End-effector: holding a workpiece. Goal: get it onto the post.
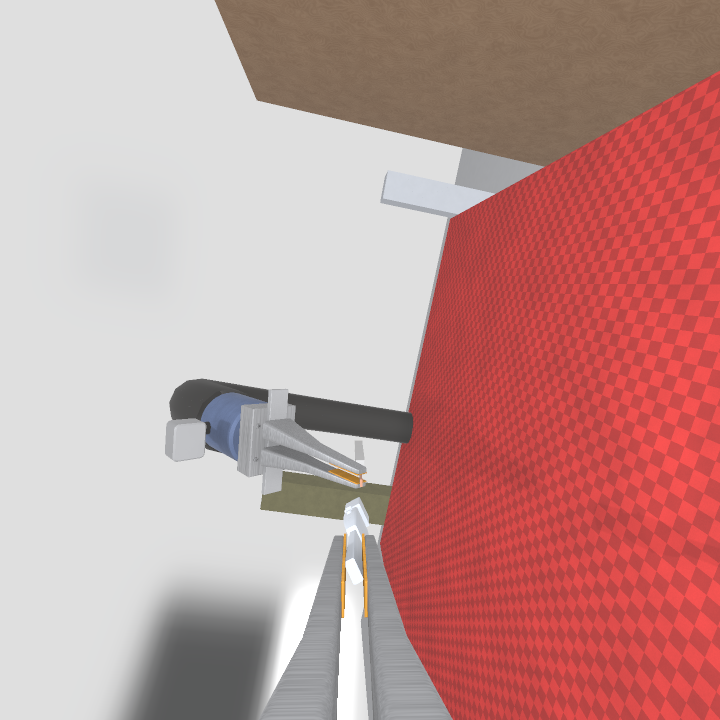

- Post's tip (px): (361, 483)
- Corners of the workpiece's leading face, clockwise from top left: (345, 503), (359, 496), (369, 517), (355, 524)
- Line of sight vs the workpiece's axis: 12°

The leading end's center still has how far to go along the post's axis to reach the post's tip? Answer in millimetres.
Hard to tell at this size: roughly 48 to 80 mm. A closer look would help.
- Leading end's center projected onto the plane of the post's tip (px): (356, 480)

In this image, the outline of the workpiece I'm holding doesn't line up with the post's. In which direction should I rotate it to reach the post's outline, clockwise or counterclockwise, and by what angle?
Clockwise, 26°.

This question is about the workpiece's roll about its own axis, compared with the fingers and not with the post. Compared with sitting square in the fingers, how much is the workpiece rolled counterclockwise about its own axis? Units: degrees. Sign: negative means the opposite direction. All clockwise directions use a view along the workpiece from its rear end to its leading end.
+26

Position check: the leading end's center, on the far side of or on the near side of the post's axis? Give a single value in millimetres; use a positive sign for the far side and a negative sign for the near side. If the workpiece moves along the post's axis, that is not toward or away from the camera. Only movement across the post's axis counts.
-2

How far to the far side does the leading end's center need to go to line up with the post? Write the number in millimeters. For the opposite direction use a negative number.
+2

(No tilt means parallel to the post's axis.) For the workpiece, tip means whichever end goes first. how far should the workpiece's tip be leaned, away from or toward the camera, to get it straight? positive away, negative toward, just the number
-7°

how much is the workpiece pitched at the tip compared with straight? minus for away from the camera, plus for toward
-7°

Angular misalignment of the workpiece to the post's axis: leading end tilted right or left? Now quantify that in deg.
1° right

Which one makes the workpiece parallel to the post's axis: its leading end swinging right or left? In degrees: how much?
1° left
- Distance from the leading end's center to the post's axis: 4 mm
